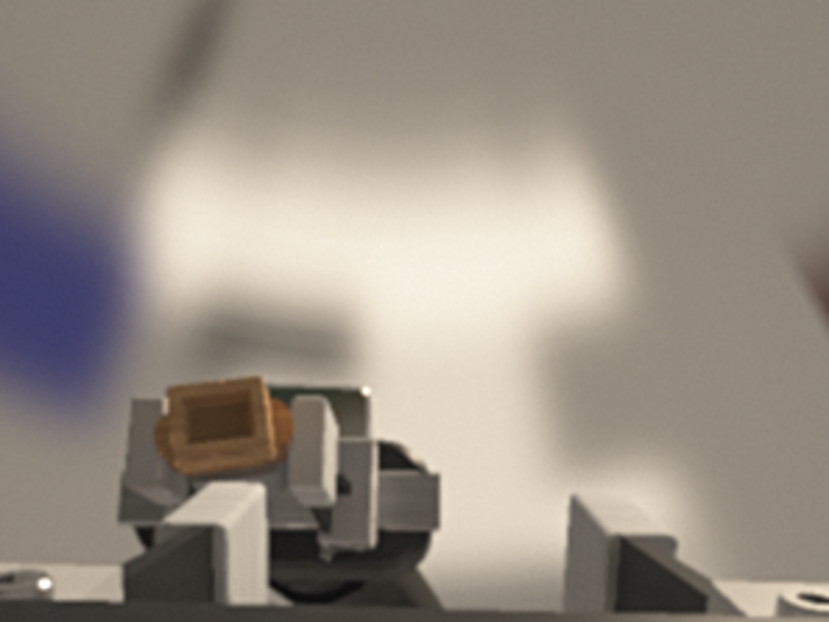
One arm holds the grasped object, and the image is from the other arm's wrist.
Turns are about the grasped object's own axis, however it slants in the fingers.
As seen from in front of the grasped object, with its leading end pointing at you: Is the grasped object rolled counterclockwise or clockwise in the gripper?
counterclockwise
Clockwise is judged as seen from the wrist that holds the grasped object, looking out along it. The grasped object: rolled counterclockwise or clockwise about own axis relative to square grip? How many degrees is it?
clockwise, 10 degrees
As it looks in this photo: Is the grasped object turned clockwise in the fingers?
no
